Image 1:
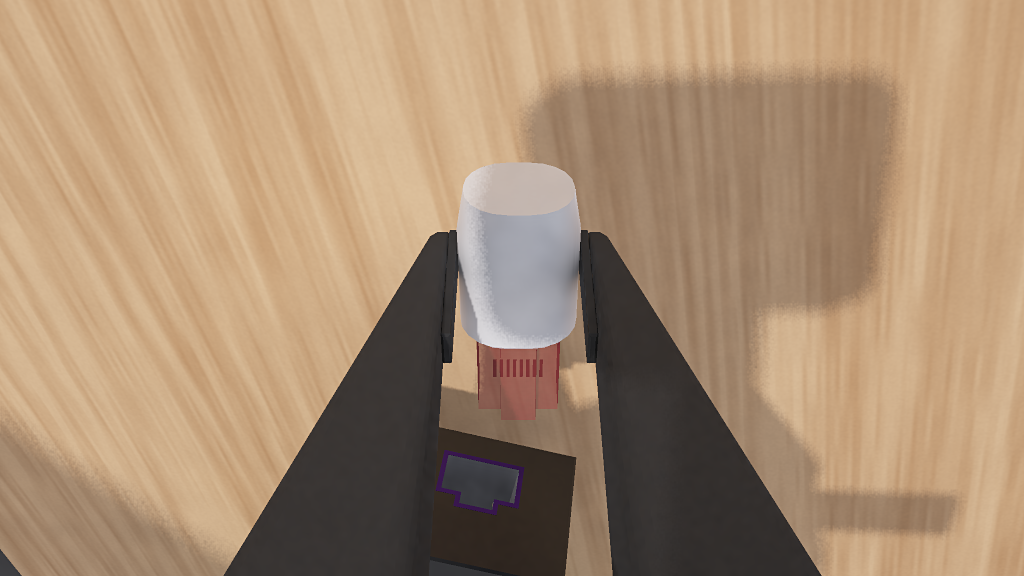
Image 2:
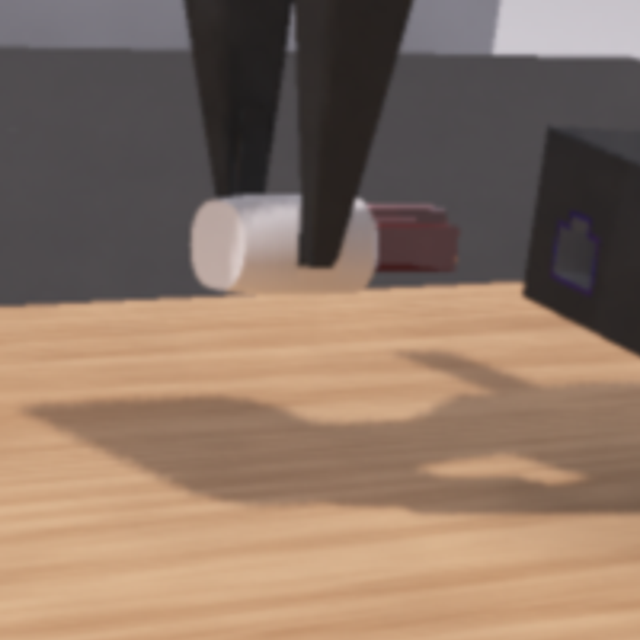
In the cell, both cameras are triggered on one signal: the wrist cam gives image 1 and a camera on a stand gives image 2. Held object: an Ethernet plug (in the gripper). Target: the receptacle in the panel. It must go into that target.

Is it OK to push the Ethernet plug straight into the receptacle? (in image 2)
No. Tilt the Ethernet plug's back end 3° up in the image and 11° away from the camera, pivoting on its tip. Roll it 7° clockwise, as seen from its back end. Move the Ethernet plug 0.06 cm down in the image and 0.20 cm towards the camera. Then slide it straight in.

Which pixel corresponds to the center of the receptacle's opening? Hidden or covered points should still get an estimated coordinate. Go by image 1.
(480, 478)

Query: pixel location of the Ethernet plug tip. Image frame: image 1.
(517, 394)

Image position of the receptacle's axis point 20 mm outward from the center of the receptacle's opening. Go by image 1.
(502, 396)

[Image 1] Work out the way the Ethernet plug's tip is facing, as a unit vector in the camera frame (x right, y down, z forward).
[0.00, 0.78, 0.63]

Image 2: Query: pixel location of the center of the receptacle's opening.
(574, 257)

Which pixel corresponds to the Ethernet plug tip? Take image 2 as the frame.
(435, 245)

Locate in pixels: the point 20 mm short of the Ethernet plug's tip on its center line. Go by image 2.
(318, 245)

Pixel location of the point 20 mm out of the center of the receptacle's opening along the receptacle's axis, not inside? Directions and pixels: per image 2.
(449, 250)

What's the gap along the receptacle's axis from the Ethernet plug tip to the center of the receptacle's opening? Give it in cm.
2.13 cm

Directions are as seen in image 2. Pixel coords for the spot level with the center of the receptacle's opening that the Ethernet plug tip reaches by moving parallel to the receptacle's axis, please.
(568, 253)

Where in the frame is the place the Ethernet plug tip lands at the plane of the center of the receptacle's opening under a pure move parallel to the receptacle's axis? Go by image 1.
(493, 482)

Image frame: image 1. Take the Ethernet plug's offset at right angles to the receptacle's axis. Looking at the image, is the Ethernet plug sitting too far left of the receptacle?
No
